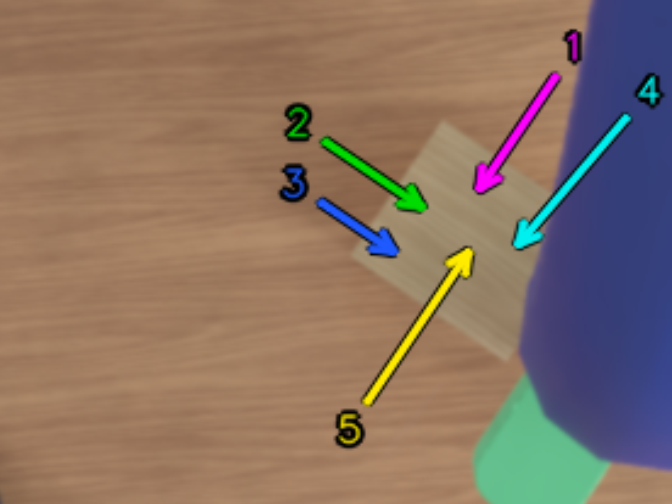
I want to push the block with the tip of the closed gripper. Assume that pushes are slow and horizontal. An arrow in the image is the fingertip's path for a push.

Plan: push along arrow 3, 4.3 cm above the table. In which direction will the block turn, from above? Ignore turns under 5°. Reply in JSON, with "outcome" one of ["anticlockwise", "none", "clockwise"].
{"outcome": "anticlockwise"}
